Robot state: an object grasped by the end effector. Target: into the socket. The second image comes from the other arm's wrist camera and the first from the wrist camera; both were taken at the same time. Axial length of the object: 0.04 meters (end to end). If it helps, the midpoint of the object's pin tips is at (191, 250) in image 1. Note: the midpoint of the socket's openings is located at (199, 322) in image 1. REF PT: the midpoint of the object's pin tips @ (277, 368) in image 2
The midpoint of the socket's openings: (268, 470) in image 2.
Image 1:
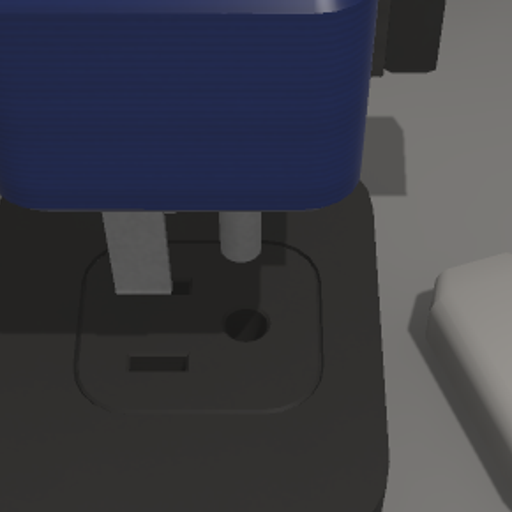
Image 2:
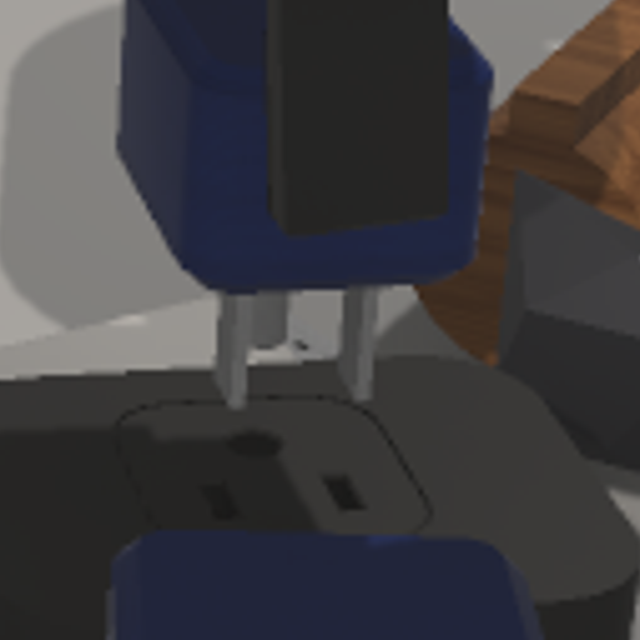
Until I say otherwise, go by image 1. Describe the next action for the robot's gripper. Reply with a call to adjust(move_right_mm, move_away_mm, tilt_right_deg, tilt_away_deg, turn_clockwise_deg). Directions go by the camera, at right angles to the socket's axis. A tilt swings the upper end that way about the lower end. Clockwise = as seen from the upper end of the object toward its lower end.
adjust(0.4, 0.0, 0, 0, 0)
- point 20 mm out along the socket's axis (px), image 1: (189, 193)
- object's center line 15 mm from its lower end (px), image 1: (181, 138)
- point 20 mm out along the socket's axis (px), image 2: (282, 295)
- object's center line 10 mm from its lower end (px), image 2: (284, 279)
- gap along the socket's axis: 12 mm
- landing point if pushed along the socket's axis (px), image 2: (269, 472)
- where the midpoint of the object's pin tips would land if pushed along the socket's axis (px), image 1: (197, 323)
